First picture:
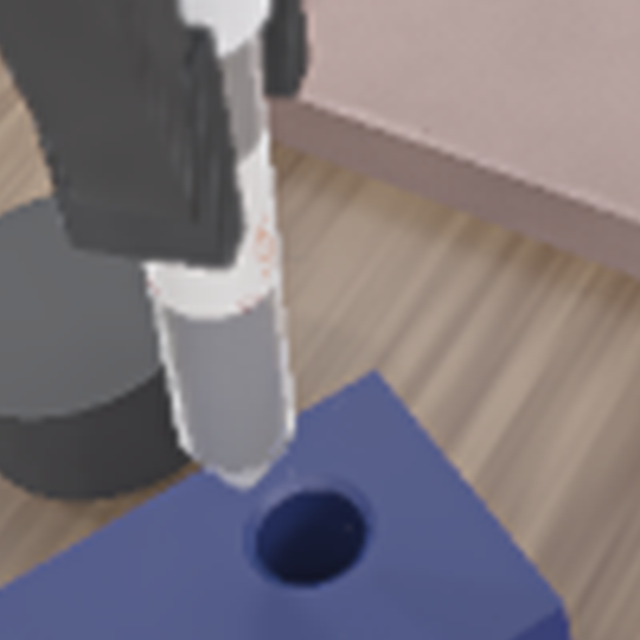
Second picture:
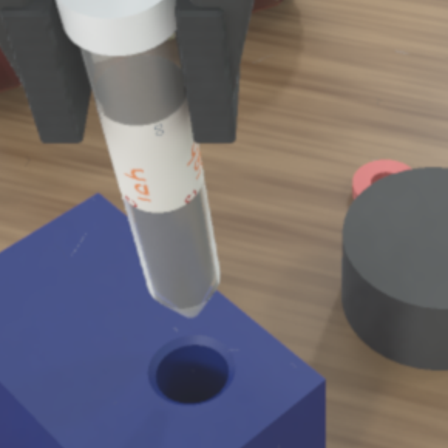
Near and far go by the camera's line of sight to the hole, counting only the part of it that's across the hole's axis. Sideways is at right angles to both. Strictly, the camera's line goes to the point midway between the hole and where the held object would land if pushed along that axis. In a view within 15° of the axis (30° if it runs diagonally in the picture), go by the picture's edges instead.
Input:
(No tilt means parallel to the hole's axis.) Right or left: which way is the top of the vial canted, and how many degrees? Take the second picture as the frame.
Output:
Left, 3 degrees
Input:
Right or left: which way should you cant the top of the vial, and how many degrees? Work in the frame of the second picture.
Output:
Right, 3 degrees
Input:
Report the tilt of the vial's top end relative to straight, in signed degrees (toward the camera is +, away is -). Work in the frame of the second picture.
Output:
+9°
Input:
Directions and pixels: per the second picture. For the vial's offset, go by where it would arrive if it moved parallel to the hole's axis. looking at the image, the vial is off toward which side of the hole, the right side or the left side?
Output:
the right side
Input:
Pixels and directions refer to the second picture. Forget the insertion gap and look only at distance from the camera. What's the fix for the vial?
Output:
Move it toward the camera.
